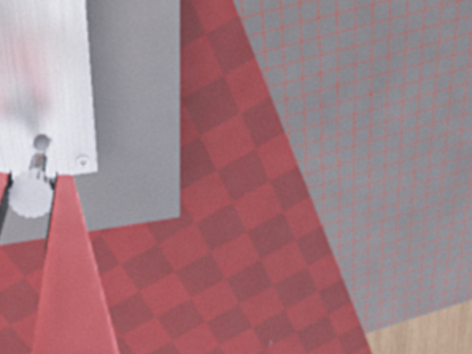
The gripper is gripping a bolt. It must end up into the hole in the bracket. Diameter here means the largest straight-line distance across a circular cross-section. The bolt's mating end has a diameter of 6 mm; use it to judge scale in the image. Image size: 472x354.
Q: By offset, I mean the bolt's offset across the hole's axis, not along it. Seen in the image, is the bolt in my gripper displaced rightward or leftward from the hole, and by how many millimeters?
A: Leftward, 2 mm
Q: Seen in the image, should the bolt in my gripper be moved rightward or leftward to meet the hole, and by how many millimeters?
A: Rightward, 2 mm
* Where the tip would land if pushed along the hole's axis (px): (37, 143)
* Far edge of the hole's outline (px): (42, 151)
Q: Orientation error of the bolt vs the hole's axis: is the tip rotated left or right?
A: Right
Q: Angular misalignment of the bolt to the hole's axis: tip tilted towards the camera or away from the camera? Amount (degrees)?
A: Away, 2 deg
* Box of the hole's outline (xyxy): [32, 135, 50, 151]
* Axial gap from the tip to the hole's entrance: 14 mm
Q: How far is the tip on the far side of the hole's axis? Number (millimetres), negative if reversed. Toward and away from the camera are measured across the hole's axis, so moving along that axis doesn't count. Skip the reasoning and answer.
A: -1
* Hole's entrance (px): (41, 143)
